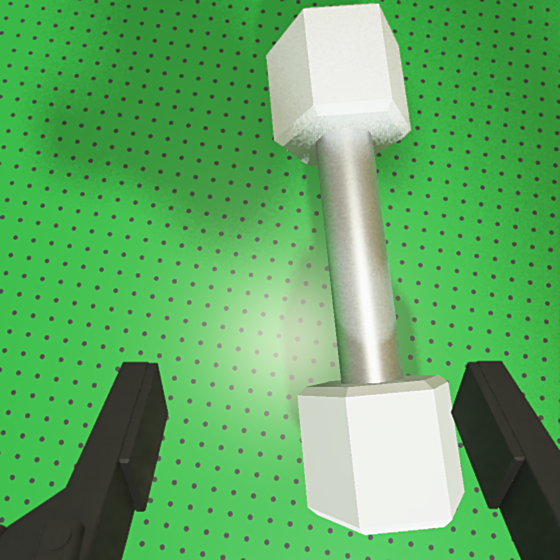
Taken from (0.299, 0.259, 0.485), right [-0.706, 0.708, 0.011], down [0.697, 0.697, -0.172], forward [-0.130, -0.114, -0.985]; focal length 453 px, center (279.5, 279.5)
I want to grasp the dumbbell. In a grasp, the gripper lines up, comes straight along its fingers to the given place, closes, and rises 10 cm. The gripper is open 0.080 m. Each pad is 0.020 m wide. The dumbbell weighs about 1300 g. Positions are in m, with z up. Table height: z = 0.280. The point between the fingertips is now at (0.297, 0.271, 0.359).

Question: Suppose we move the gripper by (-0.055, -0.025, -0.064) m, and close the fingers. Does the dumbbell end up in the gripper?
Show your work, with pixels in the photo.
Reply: Open fingertips: (254, 243) and (438, 243)
Their height above the table: 0.015 m
Way in: clear.
The fingers overlap it by 0.041 m from their tips.
Width at the pads: 0.025 m
Once gripped, the pads press on it about 5° from head-on.
Weight: about 1300 g
Center of mass: (357, 255)
The pads can hold that.
Answer: Yes
